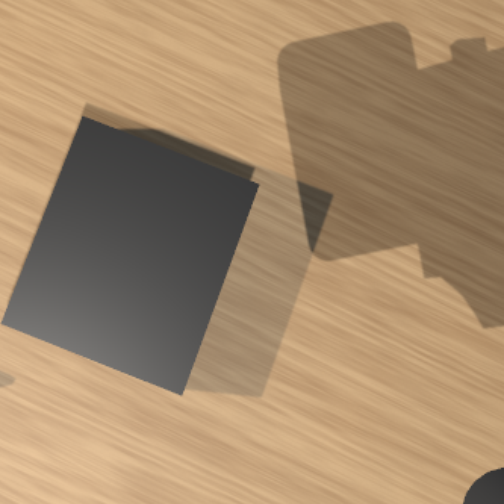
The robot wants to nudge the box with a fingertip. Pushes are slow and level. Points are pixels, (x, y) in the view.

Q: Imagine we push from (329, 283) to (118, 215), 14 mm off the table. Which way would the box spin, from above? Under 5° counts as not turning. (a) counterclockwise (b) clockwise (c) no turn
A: a
